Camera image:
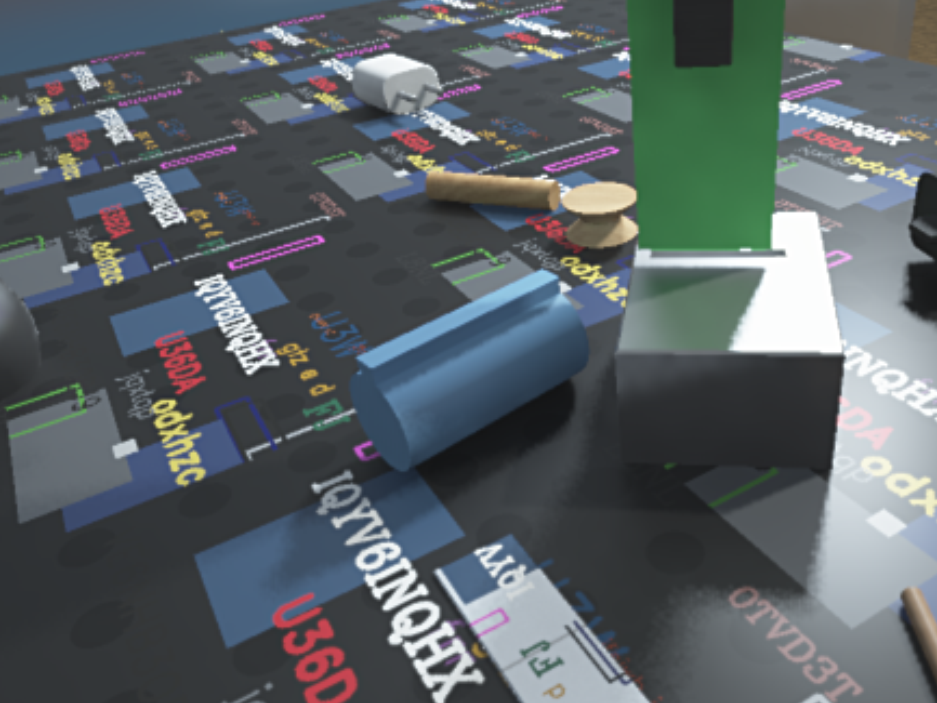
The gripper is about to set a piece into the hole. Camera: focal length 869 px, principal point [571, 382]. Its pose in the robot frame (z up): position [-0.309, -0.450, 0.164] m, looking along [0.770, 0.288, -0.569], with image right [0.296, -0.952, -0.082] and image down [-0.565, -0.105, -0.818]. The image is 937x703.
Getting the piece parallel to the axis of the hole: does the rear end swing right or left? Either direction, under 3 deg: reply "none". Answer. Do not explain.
none
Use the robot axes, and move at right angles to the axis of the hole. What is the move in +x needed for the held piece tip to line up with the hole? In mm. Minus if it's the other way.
4.6
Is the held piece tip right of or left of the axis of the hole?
Left
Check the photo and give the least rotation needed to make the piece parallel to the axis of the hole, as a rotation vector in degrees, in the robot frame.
[0, 2, 0]
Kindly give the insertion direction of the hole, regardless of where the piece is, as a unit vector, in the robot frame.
[0.00, 0.00, -1.00]
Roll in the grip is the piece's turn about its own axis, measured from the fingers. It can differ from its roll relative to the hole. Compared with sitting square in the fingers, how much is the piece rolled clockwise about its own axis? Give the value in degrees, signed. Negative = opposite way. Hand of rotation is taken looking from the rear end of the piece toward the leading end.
0
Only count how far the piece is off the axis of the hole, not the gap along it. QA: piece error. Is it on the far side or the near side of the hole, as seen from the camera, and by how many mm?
Near side, 4.0 mm
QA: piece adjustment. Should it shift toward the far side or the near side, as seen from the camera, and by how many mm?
Far side, 4.0 mm
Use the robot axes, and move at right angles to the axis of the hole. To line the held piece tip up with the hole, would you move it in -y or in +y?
-y
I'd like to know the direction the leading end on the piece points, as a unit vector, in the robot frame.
[0.04, 0.00, -1.00]
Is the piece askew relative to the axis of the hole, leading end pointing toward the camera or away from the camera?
Away
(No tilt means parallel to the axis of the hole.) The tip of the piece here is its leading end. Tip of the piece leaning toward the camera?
No
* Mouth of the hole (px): [717, 253]
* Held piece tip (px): [704, 246]
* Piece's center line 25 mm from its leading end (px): [704, 169]
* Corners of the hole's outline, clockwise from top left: [651, 250], [785, 249], [786, 257], [650, 258]
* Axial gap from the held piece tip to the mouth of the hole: 4.4 mm
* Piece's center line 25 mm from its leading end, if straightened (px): [705, 168]
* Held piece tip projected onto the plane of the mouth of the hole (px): [704, 259]
